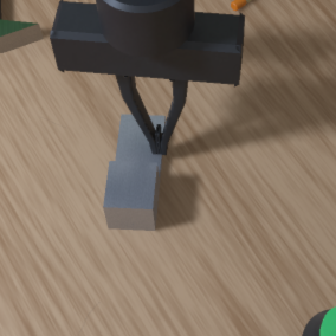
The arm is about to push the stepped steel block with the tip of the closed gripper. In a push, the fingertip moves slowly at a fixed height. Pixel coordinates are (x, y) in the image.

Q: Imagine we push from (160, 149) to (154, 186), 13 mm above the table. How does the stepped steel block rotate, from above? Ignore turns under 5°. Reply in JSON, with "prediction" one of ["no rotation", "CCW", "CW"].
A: {"prediction": "CW"}
